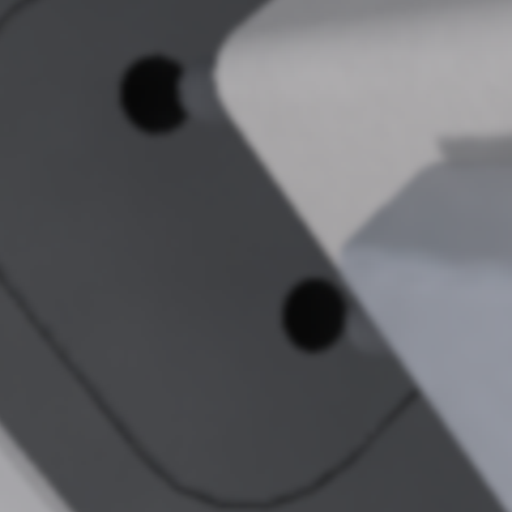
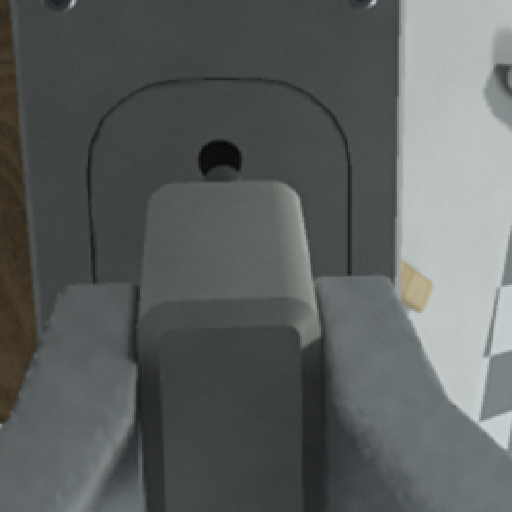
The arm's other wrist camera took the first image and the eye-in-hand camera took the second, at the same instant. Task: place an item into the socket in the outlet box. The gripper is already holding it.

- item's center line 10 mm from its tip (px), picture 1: x=376, y=208
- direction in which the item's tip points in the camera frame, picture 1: [-0.64, 0.00, 0.77]
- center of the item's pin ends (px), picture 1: x=291, y=209
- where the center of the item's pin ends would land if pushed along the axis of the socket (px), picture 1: x=235, y=209
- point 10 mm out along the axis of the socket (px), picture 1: x=315, y=208
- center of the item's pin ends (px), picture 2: x=225, y=259
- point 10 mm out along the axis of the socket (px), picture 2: x=223, y=266
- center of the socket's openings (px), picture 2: x=222, y=235
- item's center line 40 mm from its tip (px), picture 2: x=231, y=423
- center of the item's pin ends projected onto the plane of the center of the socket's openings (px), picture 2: x=224, y=235
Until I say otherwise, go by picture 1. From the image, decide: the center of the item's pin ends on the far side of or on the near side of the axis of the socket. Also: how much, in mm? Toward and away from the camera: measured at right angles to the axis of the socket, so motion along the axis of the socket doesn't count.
near side, 0.2 mm
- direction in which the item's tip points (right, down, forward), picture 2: [-0.13, -0.39, 0.91]
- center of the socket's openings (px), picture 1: x=238, y=208
